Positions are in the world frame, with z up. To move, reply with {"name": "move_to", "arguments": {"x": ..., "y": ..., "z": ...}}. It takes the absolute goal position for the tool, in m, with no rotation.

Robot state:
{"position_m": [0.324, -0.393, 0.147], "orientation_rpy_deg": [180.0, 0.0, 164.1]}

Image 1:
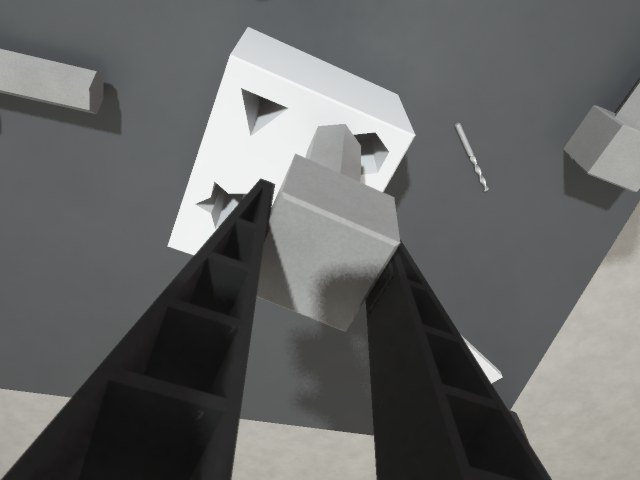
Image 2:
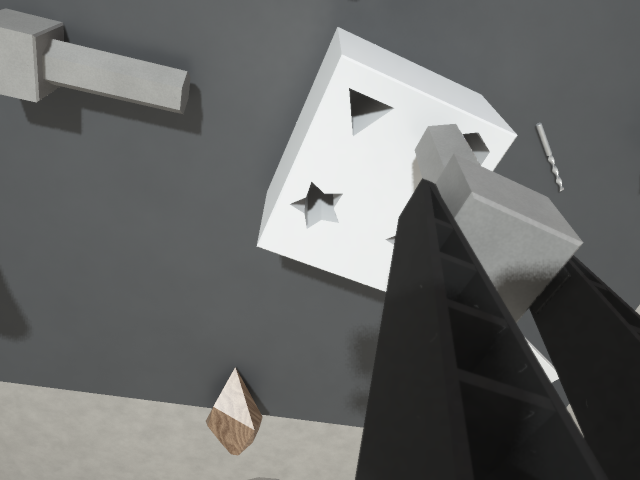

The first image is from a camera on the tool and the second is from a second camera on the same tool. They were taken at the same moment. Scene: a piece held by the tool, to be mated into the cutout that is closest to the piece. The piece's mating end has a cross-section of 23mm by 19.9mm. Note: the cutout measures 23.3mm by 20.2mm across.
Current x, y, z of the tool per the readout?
[0.324, -0.393, 0.147]
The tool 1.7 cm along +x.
{"name": "move_to", "arguments": {"x": 0.341, "y": -0.393, "z": 0.147}}
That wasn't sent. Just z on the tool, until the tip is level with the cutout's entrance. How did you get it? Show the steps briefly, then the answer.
Now at [0.324, -0.393, 0.147]
Move by [0.000, 0.000, -0.013]
x: 0.324 + 0.000 = 0.324
y: -0.393 + 0.000 = -0.393
z: 0.147 - 0.013 = 0.134
Answer: {"name": "move_to", "arguments": {"x": 0.324, "y": -0.393, "z": 0.134}}
